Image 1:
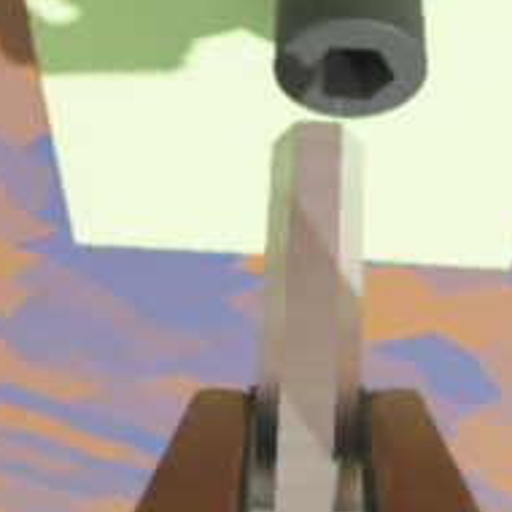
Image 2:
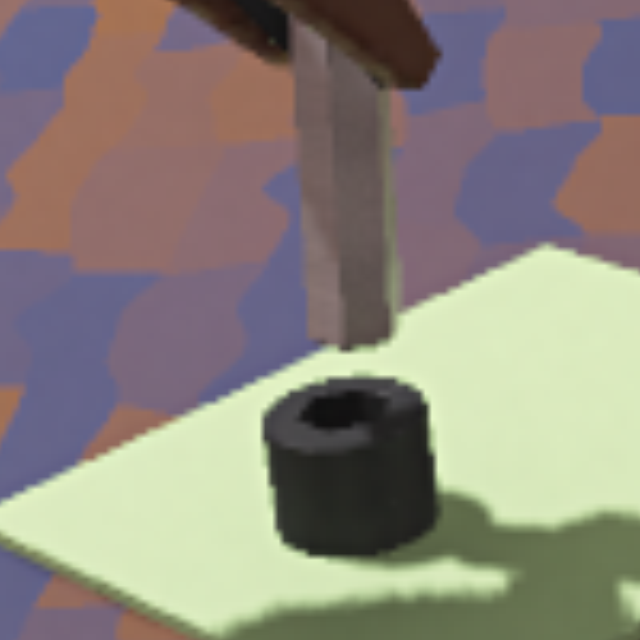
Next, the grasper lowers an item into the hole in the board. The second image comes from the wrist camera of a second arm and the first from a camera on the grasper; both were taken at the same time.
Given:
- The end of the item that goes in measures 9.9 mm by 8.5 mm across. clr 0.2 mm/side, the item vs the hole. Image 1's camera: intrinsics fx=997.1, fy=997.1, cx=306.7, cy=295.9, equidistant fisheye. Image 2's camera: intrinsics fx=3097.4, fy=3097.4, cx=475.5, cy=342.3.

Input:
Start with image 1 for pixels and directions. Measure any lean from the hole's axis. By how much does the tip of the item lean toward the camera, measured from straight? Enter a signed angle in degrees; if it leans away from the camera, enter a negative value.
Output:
5°
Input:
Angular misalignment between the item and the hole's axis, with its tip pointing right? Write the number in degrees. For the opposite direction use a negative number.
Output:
1
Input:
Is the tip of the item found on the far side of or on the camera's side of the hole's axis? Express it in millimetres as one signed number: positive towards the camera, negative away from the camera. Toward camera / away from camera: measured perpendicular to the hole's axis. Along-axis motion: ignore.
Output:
0
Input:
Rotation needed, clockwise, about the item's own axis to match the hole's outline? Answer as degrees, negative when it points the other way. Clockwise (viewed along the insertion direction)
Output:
5
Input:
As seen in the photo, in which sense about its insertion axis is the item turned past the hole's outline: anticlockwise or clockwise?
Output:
anticlockwise
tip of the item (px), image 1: (318, 139)
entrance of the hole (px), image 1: (350, 74)
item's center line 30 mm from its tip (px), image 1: (307, 415)
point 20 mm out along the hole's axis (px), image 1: (351, 227)
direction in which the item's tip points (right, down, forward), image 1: [0.04, -0.92, 0.38]
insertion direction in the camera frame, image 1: [0.02, -0.89, 0.46]
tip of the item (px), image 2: (355, 336)
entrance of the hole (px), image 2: (343, 410)
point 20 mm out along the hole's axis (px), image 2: (319, 232)
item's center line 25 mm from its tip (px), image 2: (342, 101)
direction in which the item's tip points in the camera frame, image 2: [0.04, 0.93, 0.37]
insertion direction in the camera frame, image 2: [0.10, 0.91, 0.41]
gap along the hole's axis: 9 mm
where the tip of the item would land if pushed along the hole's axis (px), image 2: (366, 418)
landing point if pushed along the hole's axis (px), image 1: (319, 72)
